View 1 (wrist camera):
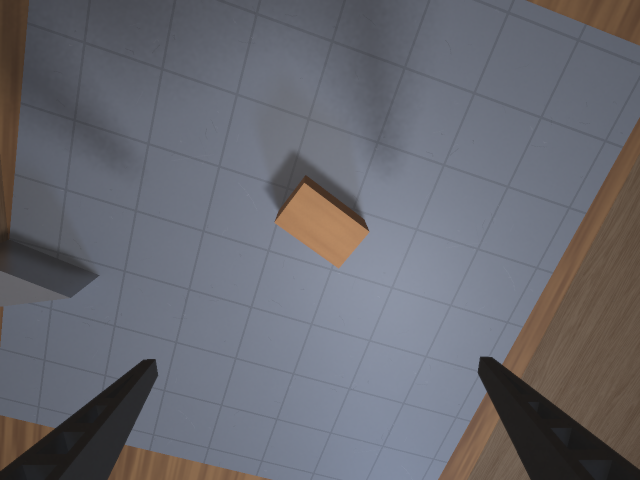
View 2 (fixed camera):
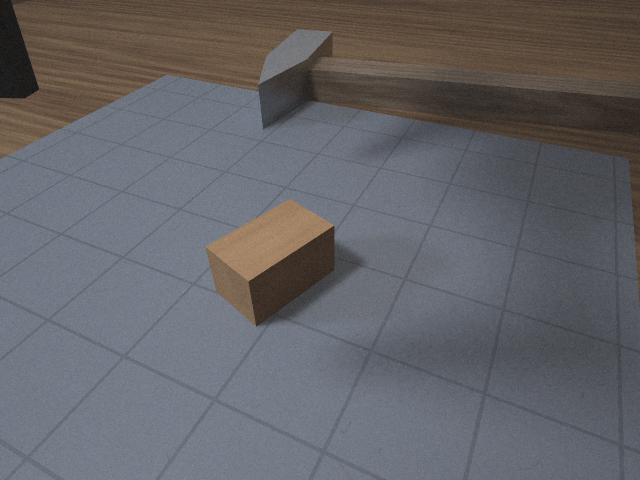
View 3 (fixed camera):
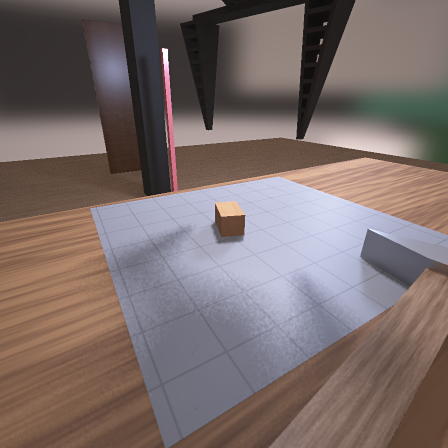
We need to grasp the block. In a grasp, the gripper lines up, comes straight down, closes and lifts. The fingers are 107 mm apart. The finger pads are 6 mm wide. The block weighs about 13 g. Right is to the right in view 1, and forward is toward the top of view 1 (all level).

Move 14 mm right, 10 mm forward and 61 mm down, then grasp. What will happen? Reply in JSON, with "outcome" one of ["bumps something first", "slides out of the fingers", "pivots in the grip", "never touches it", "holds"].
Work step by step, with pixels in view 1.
Open fingertips: (233, 268) and (460, 266)
Their height above the table: 36 mm
Way in: clear.
Between the pads: nothing. They close 13 mm short of it.
Answer: {"outcome": "never touches it"}

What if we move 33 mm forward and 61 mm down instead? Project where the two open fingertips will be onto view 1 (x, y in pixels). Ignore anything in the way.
(199, 222) and (435, 220)

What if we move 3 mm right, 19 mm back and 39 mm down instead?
(202, 348) and (446, 346)

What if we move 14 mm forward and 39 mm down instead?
(188, 279) and (446, 277)

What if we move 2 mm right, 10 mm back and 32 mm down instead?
(193, 339) and (450, 338)

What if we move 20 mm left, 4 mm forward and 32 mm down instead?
(135, 310) and (399, 308)

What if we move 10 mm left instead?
(127, 367) and (449, 364)
